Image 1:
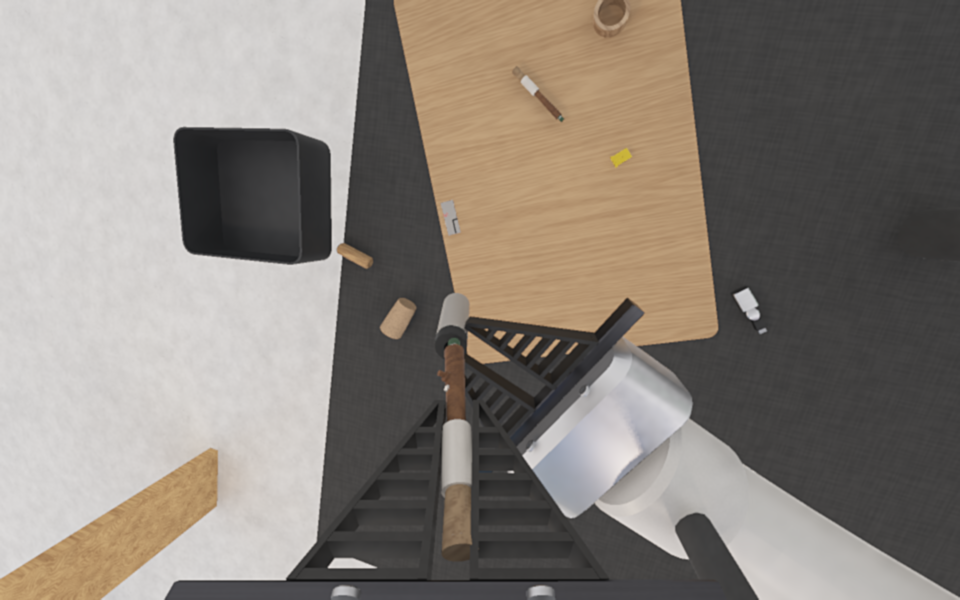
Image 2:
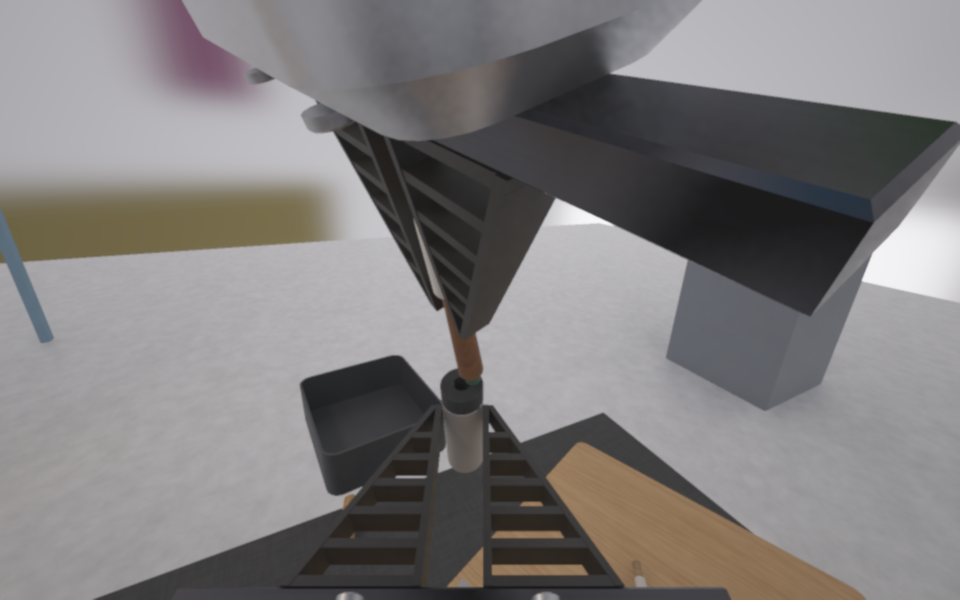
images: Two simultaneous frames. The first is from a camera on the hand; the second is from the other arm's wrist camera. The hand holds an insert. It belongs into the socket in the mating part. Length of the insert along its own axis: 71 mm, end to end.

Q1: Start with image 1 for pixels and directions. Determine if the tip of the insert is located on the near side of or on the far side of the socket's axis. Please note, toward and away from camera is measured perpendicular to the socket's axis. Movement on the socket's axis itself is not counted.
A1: near side

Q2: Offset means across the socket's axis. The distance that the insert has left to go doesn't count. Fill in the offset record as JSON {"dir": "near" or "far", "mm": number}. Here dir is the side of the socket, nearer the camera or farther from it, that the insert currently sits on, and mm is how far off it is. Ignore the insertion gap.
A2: {"dir": "near", "mm": 3.2}

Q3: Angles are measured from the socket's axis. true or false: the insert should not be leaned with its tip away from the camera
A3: false

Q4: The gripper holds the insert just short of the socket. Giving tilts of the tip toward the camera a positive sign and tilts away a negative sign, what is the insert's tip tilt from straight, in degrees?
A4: +9°

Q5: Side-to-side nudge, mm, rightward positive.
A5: -1.0 mm

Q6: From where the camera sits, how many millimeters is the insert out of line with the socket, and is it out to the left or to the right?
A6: 1.0 mm, to the right

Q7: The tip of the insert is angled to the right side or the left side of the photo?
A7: It is angled to the left side.
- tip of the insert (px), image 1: (454, 342)
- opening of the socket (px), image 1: (450, 347)
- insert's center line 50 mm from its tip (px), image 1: (457, 462)
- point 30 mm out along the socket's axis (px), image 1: (443, 396)
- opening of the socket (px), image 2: (461, 383)
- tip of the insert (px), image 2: (473, 378)
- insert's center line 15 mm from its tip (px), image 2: (466, 349)
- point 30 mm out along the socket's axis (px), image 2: (457, 304)
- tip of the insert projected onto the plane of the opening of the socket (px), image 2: (473, 382)
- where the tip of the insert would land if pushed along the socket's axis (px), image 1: (454, 340)

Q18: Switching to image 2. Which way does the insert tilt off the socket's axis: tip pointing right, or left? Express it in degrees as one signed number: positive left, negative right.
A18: -6

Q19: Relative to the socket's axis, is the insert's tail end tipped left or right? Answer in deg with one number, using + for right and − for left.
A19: -6
